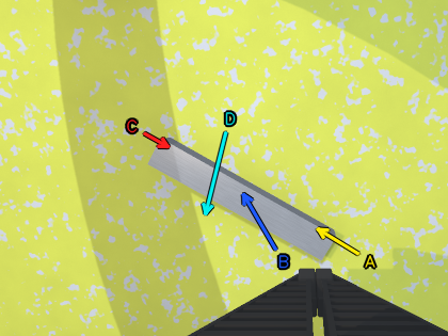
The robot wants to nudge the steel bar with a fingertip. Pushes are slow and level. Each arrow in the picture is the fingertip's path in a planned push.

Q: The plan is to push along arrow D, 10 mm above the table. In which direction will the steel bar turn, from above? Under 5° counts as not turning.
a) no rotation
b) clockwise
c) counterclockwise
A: c
